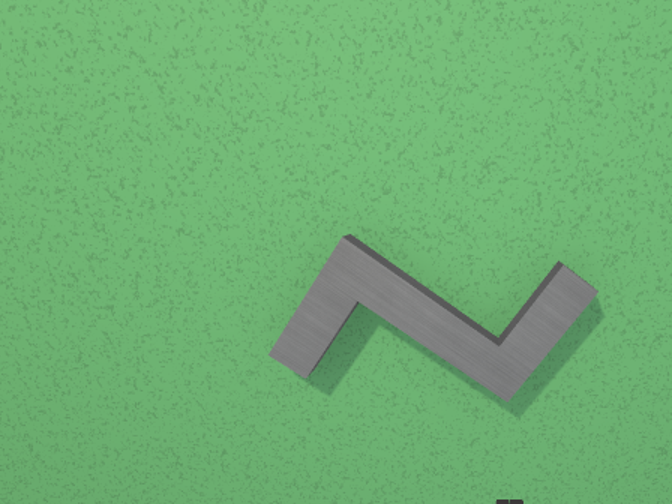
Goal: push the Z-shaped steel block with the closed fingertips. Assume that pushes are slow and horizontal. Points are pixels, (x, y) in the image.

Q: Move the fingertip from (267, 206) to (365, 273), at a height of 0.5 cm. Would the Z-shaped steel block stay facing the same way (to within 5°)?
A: Yes
